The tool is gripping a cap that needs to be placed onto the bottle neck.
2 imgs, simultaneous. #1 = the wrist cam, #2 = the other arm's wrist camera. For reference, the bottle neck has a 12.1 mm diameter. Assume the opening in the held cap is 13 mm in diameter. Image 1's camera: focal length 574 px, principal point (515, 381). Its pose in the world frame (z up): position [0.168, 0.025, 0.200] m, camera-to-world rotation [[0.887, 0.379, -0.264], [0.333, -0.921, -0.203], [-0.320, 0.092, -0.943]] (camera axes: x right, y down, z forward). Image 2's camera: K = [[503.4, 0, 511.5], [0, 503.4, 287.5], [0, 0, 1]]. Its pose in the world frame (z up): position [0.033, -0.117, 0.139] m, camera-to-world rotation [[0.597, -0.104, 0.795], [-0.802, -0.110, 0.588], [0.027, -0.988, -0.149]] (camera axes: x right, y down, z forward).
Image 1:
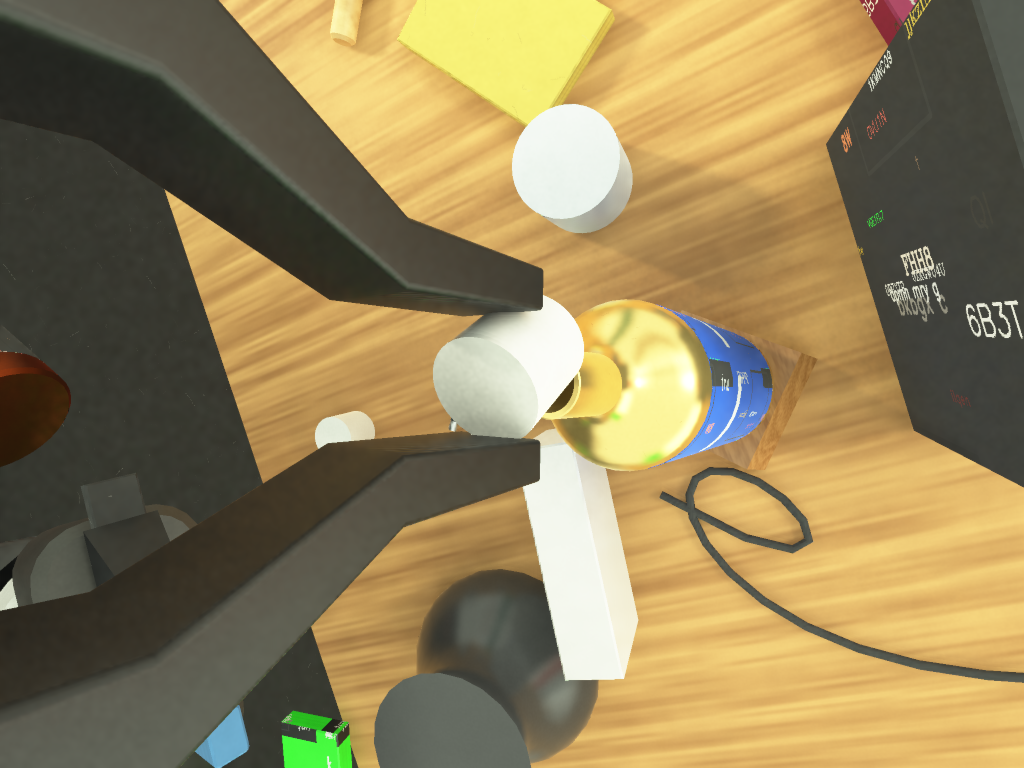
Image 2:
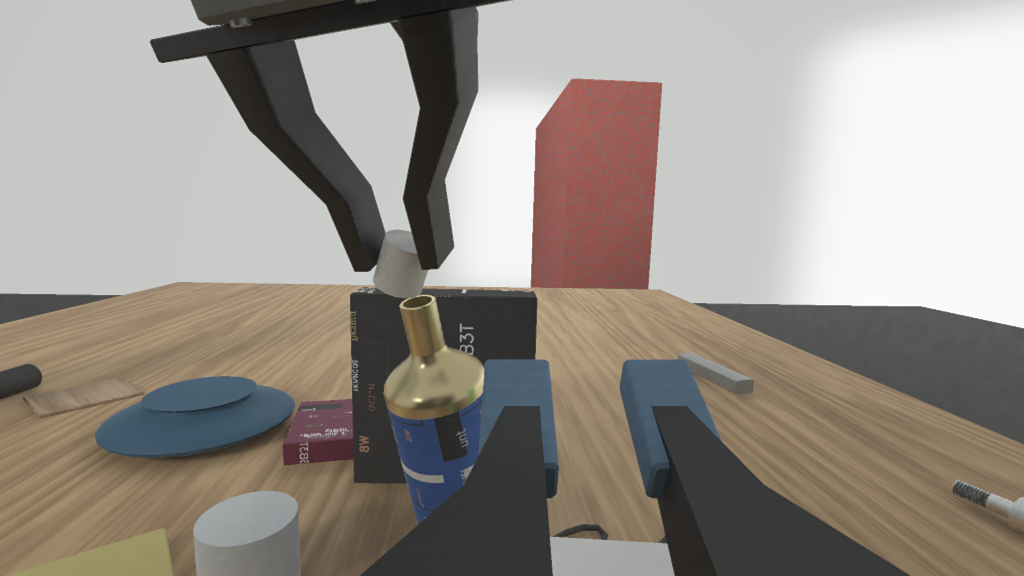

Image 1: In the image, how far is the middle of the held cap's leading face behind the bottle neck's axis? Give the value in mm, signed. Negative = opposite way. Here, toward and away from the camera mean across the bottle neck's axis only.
-0.6
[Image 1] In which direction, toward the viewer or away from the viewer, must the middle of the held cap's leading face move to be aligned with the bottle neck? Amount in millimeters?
Away, 0.6 mm
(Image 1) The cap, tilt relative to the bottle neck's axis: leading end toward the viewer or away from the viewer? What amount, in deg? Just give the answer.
Away, 5°
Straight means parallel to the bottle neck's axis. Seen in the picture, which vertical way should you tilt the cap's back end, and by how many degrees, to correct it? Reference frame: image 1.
Up, 29°
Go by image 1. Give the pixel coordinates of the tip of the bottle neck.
(547, 383)
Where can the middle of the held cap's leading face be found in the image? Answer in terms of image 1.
(535, 341)
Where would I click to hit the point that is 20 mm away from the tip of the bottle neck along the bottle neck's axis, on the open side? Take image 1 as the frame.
(475, 381)
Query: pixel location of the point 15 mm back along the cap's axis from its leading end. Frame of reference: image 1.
(489, 386)
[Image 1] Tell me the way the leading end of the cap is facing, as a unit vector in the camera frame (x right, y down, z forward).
[0.45, -0.47, 0.76]
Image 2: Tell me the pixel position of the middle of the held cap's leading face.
(397, 285)
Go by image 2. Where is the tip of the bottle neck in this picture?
(417, 301)
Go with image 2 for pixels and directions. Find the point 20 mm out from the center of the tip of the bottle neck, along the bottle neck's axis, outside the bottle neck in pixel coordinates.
(404, 244)
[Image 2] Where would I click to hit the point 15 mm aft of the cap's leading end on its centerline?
(409, 246)
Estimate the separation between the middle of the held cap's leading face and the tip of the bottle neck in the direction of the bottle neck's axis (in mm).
5.8 mm
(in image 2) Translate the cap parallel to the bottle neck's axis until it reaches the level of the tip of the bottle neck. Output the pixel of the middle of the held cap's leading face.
(400, 301)
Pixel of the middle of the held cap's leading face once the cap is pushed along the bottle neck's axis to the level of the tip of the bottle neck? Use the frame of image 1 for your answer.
(554, 343)
